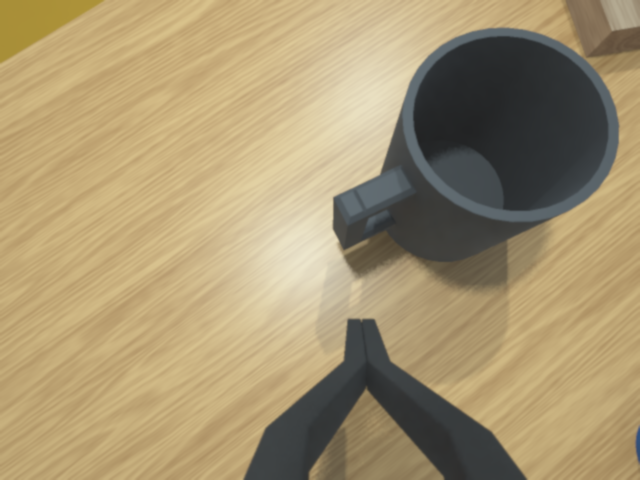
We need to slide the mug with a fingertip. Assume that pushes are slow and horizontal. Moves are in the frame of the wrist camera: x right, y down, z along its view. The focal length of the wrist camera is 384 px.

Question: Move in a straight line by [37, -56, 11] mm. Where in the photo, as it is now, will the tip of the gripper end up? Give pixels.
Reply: [457, 176]

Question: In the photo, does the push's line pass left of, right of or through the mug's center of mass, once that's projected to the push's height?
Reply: Through it

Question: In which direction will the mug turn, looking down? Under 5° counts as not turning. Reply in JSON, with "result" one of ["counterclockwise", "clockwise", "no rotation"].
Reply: {"result": "no rotation"}

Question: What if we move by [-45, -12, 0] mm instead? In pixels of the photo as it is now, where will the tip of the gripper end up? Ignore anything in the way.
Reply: [232, 298]

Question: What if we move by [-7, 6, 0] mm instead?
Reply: [340, 349]

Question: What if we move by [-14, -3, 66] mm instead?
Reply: [320, 295]

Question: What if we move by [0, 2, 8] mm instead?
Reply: [358, 333]
